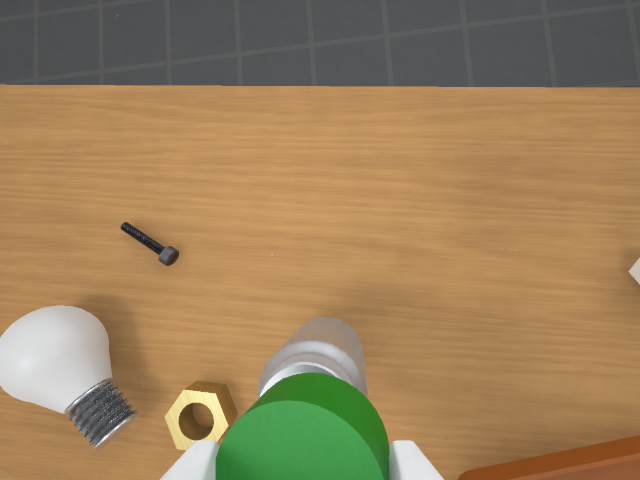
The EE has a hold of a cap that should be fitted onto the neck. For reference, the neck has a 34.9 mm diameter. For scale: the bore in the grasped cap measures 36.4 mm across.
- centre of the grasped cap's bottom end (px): (316, 445)
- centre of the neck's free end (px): (304, 414)
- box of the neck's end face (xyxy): [257, 365, 353, 466]
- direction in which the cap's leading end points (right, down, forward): [0.21, 0.04, 0.98]
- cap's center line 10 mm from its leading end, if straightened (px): (311, 466)
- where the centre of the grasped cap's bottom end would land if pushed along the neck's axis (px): (324, 409)
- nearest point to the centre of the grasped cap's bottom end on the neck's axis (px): (291, 452)
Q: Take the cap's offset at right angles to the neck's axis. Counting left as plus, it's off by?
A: -6 mm
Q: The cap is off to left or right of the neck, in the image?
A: Right
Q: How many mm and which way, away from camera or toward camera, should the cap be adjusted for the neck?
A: 4 mm away from the camera.
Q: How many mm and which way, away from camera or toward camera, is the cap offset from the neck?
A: 4 mm toward the camera.
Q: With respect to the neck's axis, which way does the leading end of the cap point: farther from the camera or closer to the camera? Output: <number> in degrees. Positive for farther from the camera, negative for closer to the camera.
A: -4
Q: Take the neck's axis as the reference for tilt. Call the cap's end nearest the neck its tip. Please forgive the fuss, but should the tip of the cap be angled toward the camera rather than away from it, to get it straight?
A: No
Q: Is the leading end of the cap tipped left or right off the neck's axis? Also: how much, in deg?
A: right, 6 deg
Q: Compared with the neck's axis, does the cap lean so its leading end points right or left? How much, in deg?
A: right, 6 deg
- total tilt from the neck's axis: 7 deg
